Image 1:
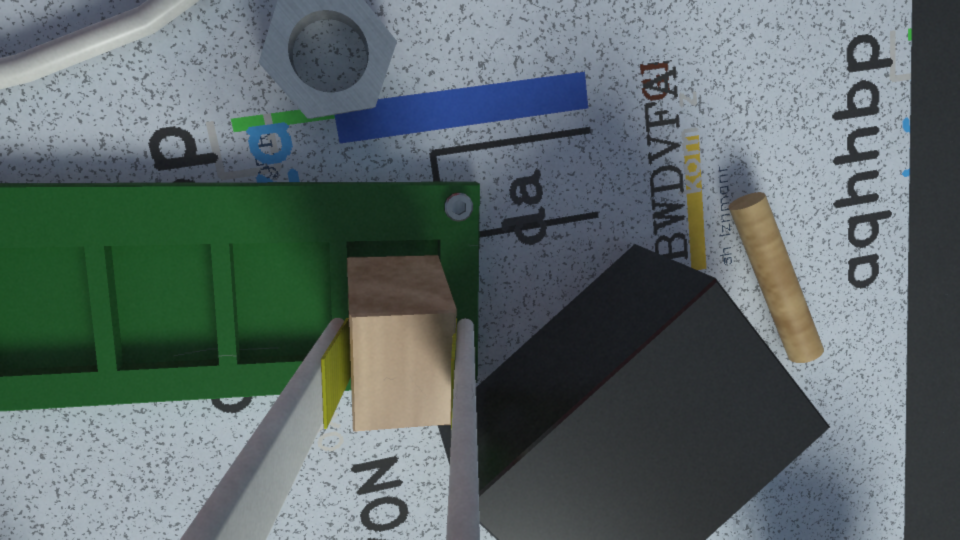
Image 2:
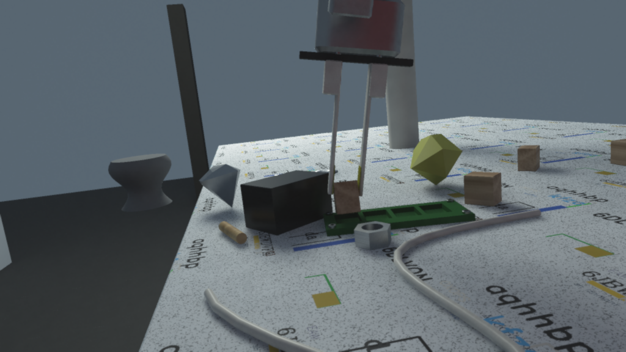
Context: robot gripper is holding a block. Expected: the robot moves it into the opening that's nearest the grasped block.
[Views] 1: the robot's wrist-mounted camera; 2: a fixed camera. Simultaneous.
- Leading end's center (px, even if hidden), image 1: (393, 308)
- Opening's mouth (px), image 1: (395, 299)
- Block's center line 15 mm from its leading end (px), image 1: (398, 340)
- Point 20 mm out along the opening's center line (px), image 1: (401, 322)
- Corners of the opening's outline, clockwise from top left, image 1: (346, 241), (440, 239), (440, 354), (350, 358)
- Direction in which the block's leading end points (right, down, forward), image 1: [-0.19, -0.41, 0.89]
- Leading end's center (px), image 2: (347, 212)
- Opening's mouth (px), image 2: (347, 218)
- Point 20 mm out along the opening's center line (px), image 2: (345, 196)
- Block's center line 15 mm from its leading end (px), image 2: (345, 196)
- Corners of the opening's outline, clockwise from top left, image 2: (333, 215), (357, 212), (362, 221), (336, 224)
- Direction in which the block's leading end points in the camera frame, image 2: [0.11, 0.99, -0.03]
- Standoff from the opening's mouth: 4.7 mm
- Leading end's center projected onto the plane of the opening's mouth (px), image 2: (348, 217)
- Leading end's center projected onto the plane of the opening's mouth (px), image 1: (391, 303)
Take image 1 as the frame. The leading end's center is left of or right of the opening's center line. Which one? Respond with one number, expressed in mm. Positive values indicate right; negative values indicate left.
-1.0
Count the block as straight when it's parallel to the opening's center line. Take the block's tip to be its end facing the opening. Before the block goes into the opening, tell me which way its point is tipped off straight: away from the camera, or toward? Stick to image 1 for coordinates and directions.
Toward
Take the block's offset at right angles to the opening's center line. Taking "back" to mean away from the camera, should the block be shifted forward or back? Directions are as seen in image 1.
forward
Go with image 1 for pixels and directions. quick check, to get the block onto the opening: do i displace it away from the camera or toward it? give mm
toward the camera, 0.8 mm
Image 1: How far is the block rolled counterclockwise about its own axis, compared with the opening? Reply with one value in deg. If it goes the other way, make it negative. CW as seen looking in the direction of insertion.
0
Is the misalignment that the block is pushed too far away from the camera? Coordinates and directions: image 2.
Yes
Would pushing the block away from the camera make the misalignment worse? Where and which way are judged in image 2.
Yes
